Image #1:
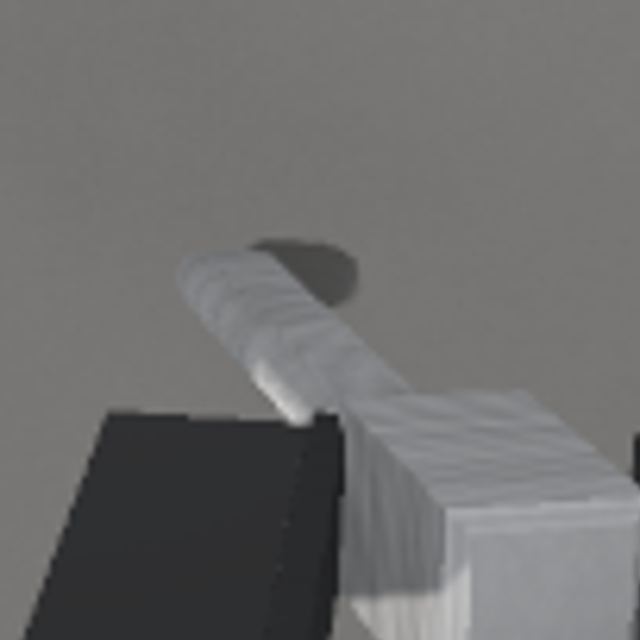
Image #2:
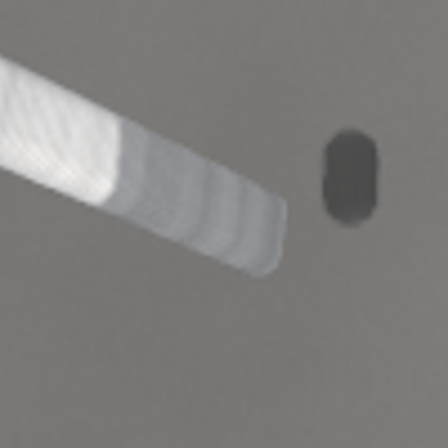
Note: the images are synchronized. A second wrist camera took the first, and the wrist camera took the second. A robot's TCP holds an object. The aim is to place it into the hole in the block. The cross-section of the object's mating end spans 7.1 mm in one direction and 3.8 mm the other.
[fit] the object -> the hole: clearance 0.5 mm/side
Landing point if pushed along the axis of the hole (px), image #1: (245, 218)
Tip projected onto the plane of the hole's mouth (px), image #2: (304, 223)
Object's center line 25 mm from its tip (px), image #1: (320, 373)
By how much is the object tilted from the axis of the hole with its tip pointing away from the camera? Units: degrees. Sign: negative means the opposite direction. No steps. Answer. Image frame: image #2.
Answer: -8
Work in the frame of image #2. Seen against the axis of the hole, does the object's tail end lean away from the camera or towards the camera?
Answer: Away
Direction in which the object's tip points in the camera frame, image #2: [0.36, 0.32, 0.87]
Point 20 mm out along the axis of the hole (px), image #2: (270, 192)
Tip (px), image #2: (263, 233)
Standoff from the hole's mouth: 10 mm
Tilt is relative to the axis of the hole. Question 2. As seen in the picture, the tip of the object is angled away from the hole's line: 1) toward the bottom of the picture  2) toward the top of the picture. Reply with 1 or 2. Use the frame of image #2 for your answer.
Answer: 1
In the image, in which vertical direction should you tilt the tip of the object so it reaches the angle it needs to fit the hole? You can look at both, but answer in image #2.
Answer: Up
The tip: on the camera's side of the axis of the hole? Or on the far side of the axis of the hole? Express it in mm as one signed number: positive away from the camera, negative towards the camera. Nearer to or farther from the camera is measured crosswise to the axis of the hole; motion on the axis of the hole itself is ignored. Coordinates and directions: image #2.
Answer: 5
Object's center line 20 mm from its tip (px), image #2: (126, 169)
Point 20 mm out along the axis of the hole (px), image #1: (270, 402)
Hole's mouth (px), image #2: (349, 177)
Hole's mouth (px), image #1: (299, 276)
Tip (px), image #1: (228, 278)
